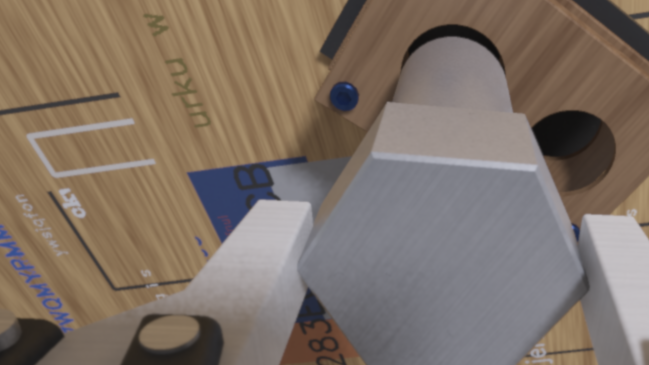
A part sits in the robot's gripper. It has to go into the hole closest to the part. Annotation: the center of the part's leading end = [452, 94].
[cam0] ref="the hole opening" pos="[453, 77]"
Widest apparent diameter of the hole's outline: 106 px
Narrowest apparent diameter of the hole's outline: 101 px
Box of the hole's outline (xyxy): [400, 24, 505, 126]
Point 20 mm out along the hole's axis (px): [451, 115]
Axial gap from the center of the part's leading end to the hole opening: 9.0 mm
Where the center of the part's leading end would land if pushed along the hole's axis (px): [453, 78]
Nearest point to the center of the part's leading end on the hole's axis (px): [452, 93]

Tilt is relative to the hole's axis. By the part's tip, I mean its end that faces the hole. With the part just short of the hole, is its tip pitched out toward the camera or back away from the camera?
Back away from the camera

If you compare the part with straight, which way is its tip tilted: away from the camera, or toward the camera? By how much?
Away from the camera, 6 degrees

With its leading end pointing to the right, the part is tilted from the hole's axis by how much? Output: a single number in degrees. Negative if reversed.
0
